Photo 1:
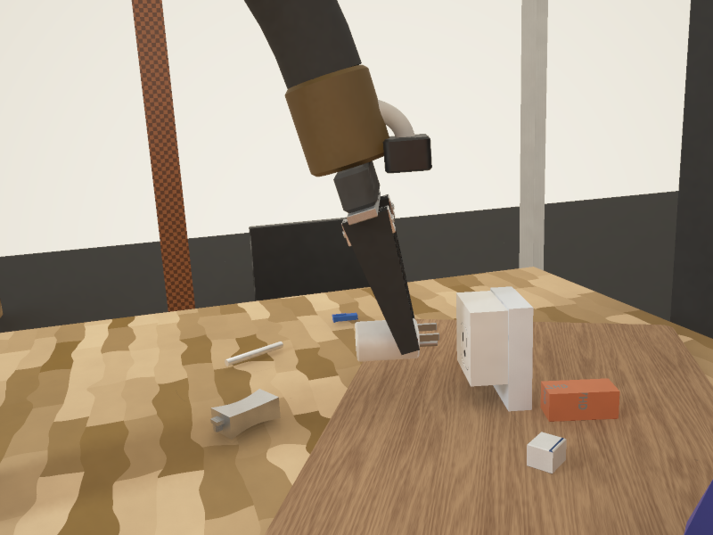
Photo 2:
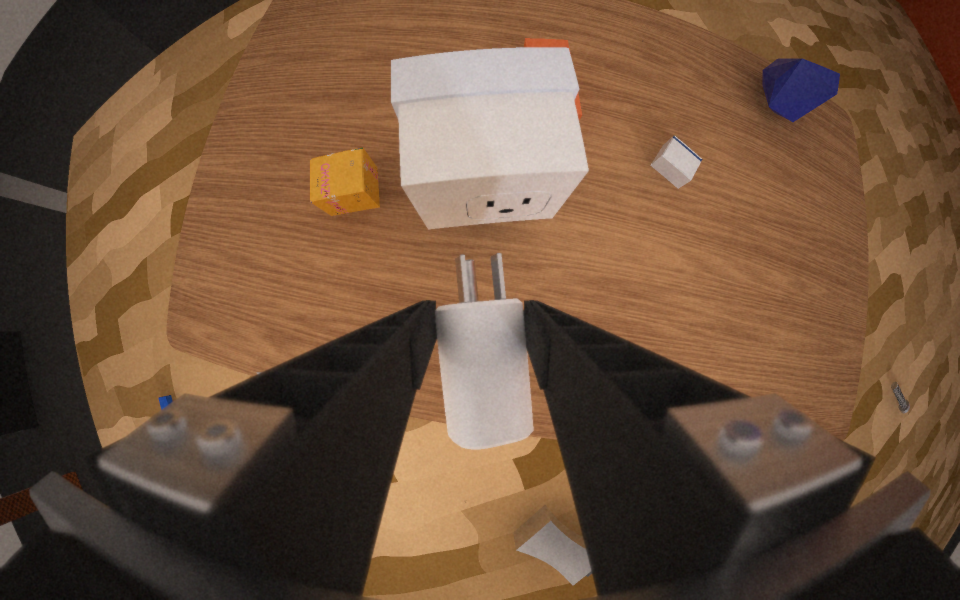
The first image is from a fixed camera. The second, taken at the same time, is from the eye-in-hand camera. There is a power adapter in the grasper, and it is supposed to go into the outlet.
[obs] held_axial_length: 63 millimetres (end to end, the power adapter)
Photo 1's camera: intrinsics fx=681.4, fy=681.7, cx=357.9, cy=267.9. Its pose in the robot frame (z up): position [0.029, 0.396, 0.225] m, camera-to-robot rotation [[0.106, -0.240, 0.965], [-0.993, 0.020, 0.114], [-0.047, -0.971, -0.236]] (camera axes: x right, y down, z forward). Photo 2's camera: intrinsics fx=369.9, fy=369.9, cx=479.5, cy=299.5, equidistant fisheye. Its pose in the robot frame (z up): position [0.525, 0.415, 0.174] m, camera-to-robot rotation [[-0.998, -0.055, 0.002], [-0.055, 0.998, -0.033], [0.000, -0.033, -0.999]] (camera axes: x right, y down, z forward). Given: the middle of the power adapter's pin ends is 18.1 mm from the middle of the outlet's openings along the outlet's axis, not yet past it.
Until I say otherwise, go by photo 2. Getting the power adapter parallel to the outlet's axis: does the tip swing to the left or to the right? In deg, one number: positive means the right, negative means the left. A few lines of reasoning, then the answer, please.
Tip at (473, 257)
50 mm back along its center line: (487, 401)
If it were straight, that would be at (487, 401)
The difference has a component of 0.0 px to the right
At about 2.87 px/mm, that's 0.0 / 2.87 = 0.0 mm
Its back end leans asin(0.0 / 50) = 0° that way
Answer: 0

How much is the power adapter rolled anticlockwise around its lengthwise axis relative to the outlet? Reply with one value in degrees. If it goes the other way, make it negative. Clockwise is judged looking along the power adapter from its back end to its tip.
-19

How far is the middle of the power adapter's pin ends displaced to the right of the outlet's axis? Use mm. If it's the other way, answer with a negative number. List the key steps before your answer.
Tip at (473, 257), outlet at (507, 206)
Gap along the axis ≈ 18.1 mm
Pushed straight in, it lands at (468, 207)
Its miss has a component of 39.1 px to the left
Scale that way ≈ 2.8 px/mm
Offset = 39.1 / 2.8 = 14.0 mm
Answer: -14.0

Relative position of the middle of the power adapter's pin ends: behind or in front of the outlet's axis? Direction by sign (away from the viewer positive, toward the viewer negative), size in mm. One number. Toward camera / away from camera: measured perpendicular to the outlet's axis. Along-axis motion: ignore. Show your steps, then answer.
Photo 2: tip at (473, 257), outlet at (507, 206)
Photo 1: tip at (437, 336), outlet at (464, 346)
Let g be the gap along the axis, d the offset away from photo 2's camera, and s the offset to the right in photo 2
s ≈ -14.0 mm
In photo 2 it looks 16.1 mm out along the axis: 0.96 g + 0.27 d + 0.01 s = 16.1
In photo 1 it looks -8.3 mm across the axis (down is positive): 0.95 d + 0.31 s = -8.3
Solving: g = 18.1 mm, d = -4.2 mm
Answer: -4.2
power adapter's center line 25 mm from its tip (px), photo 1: (405, 338)
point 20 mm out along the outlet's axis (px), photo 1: (438, 347)
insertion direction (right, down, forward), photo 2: [-0.10, -0.99, 0.03]
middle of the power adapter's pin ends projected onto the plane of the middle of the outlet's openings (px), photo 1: (461, 335)
